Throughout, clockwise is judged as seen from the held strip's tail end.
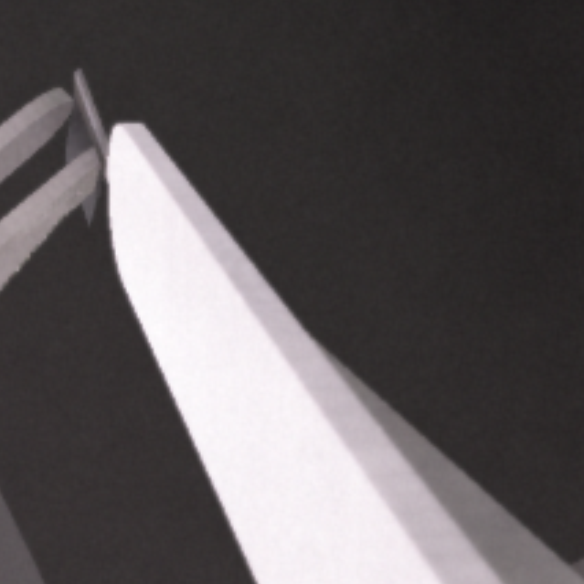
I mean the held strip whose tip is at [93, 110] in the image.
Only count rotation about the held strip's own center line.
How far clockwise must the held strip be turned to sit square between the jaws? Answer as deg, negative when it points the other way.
+22.3
